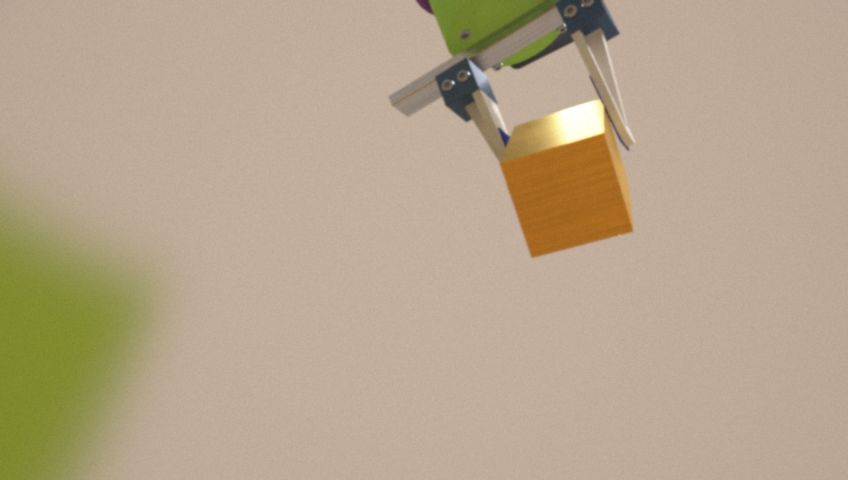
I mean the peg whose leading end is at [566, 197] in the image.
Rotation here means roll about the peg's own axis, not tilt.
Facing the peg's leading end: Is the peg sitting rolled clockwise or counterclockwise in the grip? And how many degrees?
12° clockwise

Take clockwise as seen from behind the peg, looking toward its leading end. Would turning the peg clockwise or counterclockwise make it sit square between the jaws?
Clockwise
